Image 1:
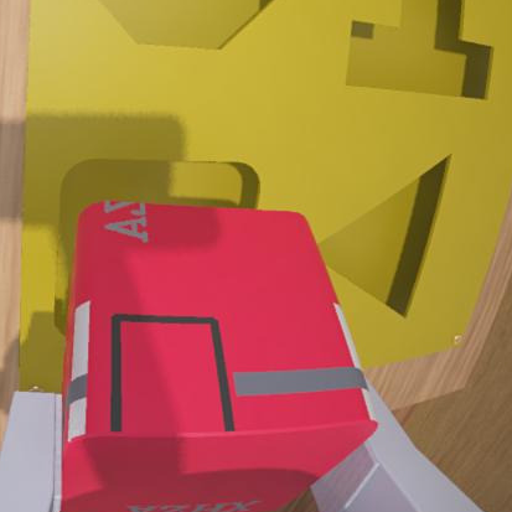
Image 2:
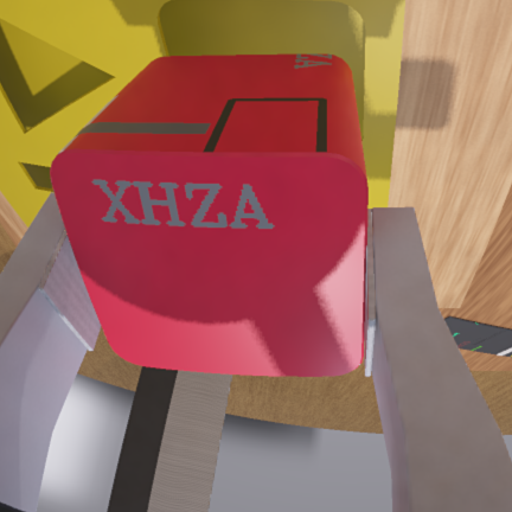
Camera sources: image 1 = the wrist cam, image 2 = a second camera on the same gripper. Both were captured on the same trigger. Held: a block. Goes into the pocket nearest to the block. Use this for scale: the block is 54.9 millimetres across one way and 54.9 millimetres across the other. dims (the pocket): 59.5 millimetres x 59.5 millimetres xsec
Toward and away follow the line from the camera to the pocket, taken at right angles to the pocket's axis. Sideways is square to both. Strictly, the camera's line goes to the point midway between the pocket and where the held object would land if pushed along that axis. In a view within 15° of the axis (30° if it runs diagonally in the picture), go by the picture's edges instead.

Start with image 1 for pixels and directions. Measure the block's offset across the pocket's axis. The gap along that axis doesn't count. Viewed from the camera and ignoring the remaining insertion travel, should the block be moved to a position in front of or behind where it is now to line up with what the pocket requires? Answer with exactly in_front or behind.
behind
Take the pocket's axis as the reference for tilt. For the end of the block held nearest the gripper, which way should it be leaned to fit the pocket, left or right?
right
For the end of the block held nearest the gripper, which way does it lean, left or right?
left
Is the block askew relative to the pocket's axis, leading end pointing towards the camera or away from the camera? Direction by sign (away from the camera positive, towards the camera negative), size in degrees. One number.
-15
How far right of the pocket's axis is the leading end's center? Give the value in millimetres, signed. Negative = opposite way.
1.6
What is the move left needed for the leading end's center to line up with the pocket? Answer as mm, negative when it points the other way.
1.6
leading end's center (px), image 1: [179, 285]
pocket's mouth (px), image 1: [157, 257]
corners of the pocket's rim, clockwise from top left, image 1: [62, 157], [265, 162], [231, 333], [52, 340]
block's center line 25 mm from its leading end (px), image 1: [189, 370]
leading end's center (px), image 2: [251, 151]
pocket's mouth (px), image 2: [264, 84]
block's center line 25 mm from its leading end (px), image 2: [236, 202]
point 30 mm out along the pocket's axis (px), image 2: [242, 161]
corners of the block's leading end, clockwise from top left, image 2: [141, 56], [353, 52], [351, 232], [171, 230]
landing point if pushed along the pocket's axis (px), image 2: [267, 93]
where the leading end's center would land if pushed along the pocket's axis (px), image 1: [157, 245]
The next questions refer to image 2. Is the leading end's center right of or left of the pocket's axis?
right
